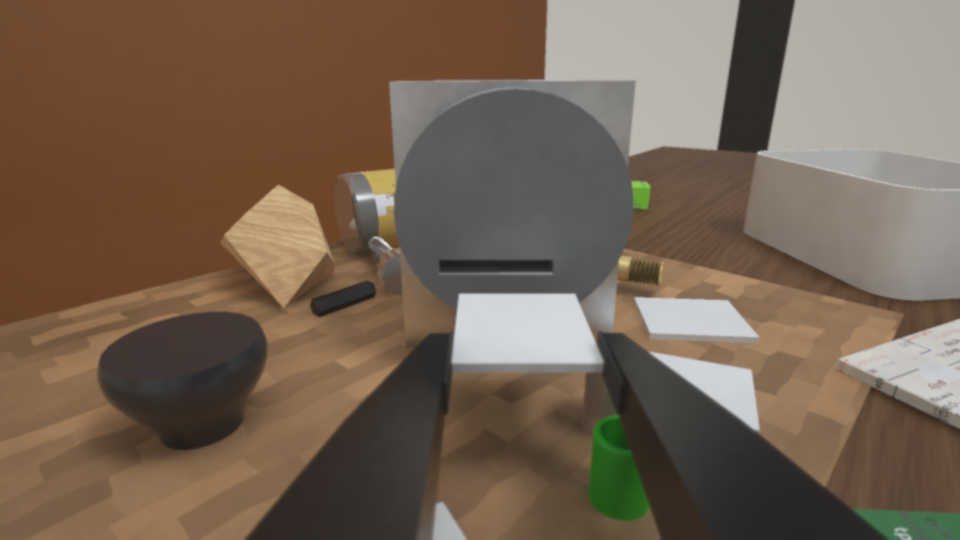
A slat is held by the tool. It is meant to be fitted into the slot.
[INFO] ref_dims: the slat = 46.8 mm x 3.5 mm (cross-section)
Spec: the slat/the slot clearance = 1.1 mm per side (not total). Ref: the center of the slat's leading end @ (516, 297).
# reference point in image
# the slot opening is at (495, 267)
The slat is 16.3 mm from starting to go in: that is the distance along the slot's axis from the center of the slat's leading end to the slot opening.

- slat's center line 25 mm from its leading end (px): (521, 325)
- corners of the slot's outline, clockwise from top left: (438, 260), (552, 260), (552, 273), (439, 273)
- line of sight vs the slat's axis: 24 degrees
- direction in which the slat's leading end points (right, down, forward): [0.01, -0.35, 0.94]
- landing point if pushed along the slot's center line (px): (514, 282)
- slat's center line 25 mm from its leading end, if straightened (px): (521, 325)
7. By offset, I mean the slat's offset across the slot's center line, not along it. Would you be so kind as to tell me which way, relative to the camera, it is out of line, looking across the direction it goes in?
Away from the camera
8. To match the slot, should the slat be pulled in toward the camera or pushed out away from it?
Pulled in
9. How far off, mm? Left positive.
-7 mm
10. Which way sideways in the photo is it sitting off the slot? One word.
right
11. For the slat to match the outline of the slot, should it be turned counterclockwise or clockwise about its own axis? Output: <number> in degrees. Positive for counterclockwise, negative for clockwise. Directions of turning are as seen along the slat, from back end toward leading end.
0
